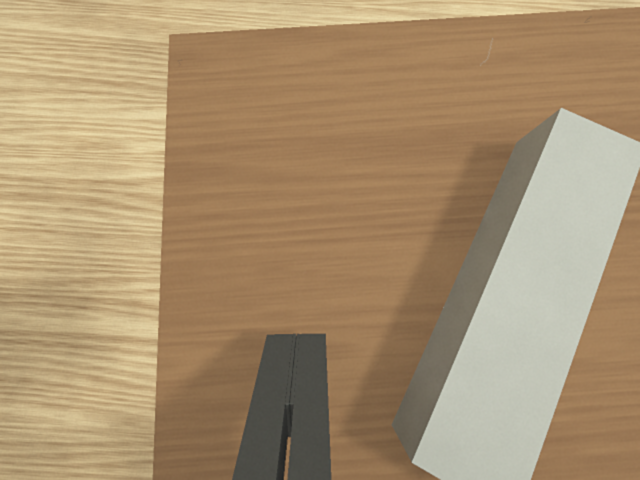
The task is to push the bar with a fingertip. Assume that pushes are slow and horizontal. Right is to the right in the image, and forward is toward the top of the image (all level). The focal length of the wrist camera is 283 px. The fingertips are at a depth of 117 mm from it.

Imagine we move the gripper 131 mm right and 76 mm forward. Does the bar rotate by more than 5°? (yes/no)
yes

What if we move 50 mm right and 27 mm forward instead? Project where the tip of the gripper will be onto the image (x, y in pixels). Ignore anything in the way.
[413, 282]

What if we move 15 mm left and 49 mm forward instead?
[264, 232]

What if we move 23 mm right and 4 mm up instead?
[354, 350]

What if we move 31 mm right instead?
[372, 348]
